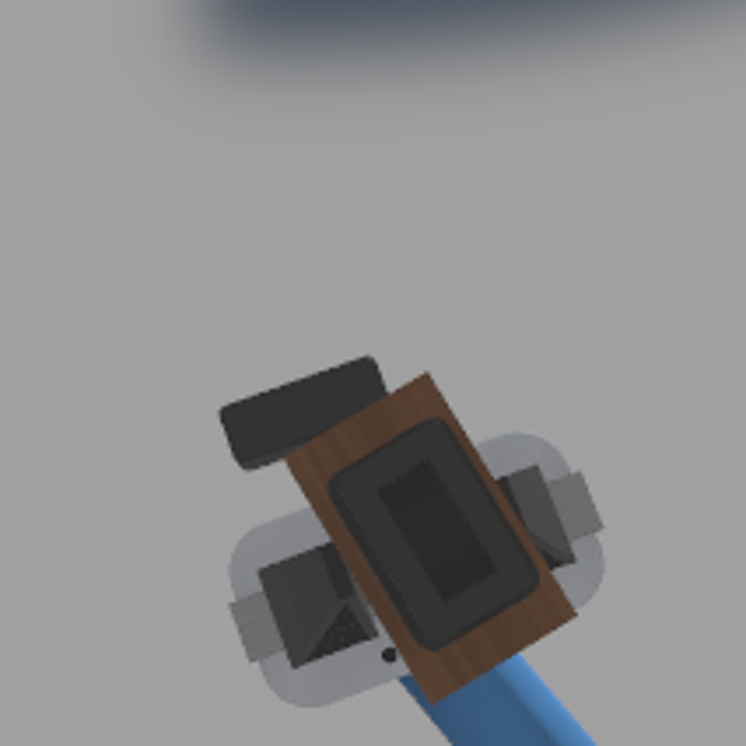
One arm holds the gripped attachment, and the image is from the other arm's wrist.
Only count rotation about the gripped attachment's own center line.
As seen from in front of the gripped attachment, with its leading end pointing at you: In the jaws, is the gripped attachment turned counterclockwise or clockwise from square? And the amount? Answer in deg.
Counterclockwise, 10.4°
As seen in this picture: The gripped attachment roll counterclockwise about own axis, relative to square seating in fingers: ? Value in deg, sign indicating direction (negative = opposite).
10.4
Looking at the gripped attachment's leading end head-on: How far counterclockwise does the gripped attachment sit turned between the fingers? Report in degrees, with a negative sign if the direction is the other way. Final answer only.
10.4
